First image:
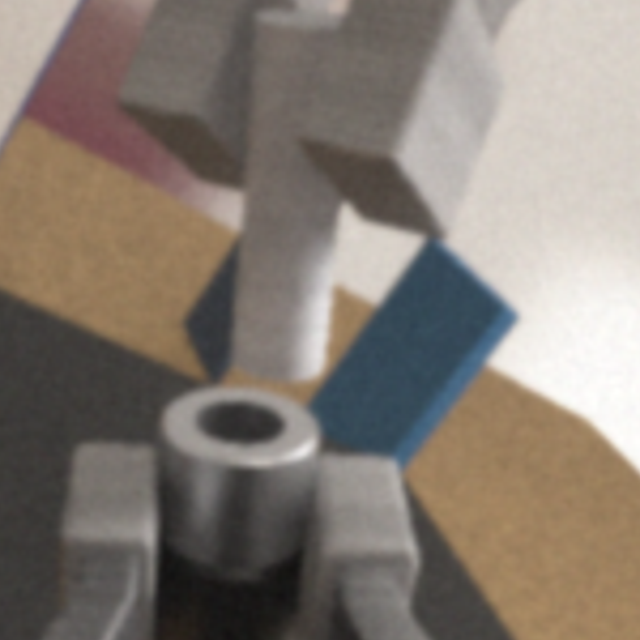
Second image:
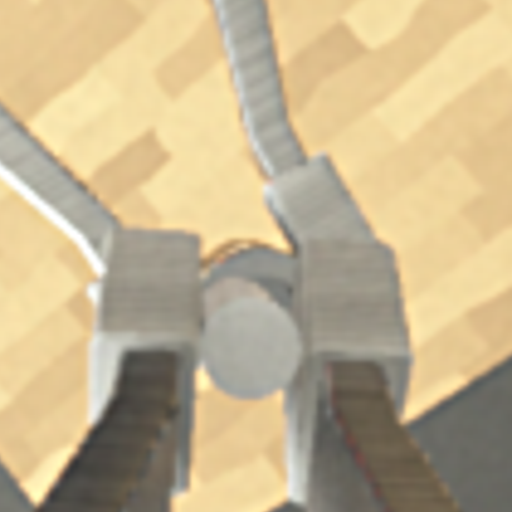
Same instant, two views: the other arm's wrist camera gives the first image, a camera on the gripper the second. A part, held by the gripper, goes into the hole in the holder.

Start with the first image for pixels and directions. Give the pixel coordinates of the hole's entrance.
(240, 421)
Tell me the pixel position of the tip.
(276, 360)
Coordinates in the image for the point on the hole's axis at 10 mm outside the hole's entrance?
(246, 346)
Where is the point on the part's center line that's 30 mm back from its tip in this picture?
(301, 95)
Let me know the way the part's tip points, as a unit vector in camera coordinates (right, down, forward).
[-0.04, 0.89, 0.46]
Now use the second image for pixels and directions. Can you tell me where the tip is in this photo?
(234, 317)
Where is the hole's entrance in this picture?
(262, 314)
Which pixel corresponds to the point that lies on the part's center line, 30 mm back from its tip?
(246, 341)
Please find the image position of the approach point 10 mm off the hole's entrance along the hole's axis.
(267, 321)
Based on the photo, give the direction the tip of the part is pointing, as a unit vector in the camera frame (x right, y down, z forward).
[-0.02, 0.05, 1.00]
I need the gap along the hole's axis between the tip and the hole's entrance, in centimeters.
0.95 cm
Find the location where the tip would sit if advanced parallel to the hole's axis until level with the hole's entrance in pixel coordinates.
(231, 312)
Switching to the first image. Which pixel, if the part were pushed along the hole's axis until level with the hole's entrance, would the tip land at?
(270, 433)
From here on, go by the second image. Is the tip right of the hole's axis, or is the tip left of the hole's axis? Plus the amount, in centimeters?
left, 0.42 cm
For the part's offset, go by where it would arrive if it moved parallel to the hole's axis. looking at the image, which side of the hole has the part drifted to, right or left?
left
